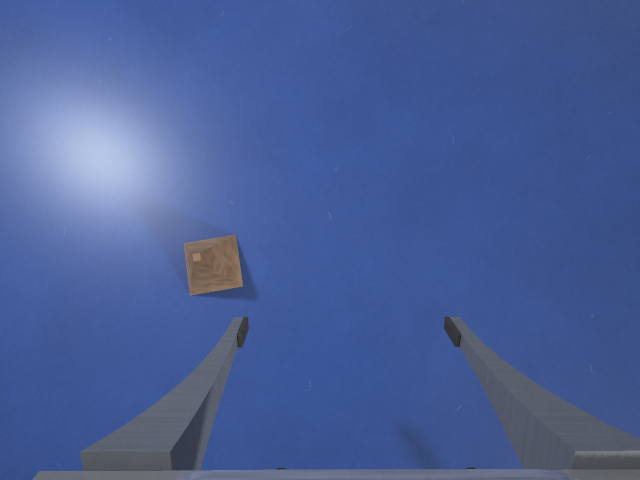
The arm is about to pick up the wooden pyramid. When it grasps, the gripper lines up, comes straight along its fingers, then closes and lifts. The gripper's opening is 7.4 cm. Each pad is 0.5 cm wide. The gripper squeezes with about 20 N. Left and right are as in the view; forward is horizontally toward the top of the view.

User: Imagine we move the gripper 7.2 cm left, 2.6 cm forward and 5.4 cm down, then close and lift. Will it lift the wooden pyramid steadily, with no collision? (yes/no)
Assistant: no

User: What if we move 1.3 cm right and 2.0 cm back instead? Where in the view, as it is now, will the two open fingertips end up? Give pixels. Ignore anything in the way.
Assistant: (281, 378) and (480, 378)

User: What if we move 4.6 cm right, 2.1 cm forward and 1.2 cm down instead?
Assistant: (366, 271) and (543, 271)

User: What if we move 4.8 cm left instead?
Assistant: (120, 322) and (316, 322)

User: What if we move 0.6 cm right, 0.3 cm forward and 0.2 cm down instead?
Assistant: (266, 314) and (457, 314)

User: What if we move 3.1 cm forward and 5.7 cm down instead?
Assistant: (268, 260) and (409, 259)

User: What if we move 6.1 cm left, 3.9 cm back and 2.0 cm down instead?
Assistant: (105, 417) and (286, 417)

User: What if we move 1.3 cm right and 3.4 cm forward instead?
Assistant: (285, 233) and (473, 233)

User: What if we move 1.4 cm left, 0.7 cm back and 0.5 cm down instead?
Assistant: (215, 340) and (405, 340)
